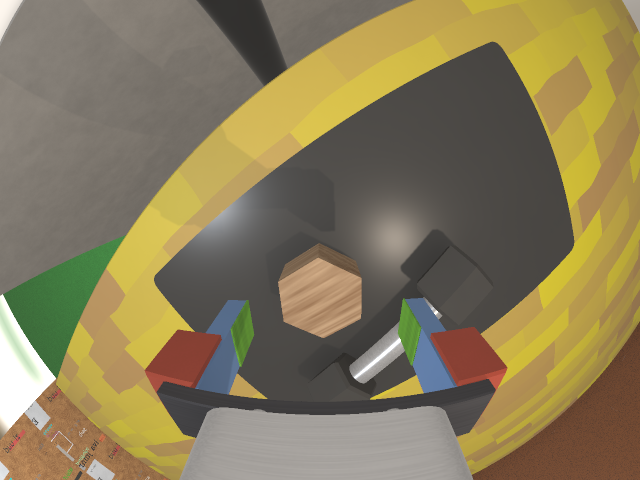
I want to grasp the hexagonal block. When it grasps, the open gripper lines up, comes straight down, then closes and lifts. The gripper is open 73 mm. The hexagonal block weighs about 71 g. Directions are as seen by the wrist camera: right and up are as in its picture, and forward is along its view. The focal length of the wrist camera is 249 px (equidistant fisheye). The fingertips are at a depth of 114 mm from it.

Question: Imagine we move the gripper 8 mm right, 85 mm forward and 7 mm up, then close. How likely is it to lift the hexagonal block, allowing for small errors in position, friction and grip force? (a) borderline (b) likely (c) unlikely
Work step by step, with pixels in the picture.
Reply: Open fingertips: (288, 278) and (377, 276)
Their height above the table: 16 mm
Way in: a finger hits the hexagonal block at (282, 278).
Answer: c
